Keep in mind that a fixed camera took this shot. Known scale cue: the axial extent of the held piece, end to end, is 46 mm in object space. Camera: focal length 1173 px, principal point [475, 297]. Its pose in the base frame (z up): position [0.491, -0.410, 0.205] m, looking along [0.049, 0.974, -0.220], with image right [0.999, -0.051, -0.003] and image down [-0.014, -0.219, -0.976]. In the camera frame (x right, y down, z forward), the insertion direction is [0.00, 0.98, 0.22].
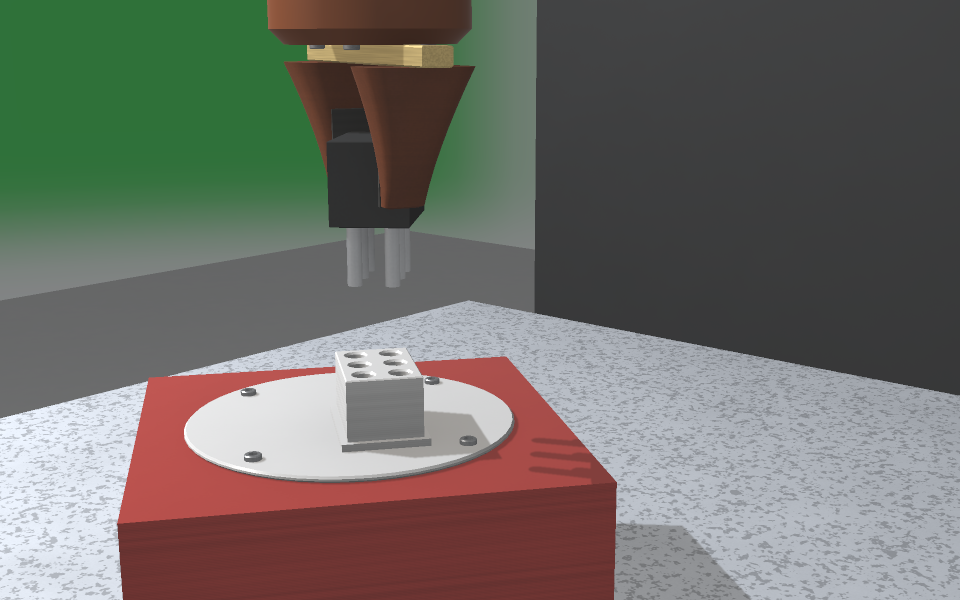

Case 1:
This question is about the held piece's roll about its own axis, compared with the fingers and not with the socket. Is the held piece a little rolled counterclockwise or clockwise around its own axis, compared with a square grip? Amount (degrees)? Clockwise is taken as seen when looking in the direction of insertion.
Clockwise, 29 deg
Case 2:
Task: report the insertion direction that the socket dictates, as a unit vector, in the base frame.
[0.00, 0.00, -1.00]
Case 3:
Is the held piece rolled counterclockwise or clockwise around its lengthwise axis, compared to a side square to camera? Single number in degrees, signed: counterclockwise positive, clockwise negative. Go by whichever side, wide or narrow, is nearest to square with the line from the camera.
-9
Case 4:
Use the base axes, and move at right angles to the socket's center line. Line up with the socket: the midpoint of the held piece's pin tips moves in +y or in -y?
+y
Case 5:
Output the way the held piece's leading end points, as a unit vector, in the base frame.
[0.00, 0.00, -1.00]
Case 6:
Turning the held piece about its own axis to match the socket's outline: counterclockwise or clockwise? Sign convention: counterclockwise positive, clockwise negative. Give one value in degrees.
16
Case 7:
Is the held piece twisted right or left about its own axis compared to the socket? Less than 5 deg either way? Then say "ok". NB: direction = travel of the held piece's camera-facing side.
Left
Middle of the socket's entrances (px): [377, 363]
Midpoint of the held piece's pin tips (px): [380, 277]
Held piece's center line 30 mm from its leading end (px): [378, 186]
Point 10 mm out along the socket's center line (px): [376, 334]
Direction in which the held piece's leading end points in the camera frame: [0.00, 0.98, 0.22]
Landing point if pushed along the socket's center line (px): [382, 365]
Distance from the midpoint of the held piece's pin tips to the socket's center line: 3 mm
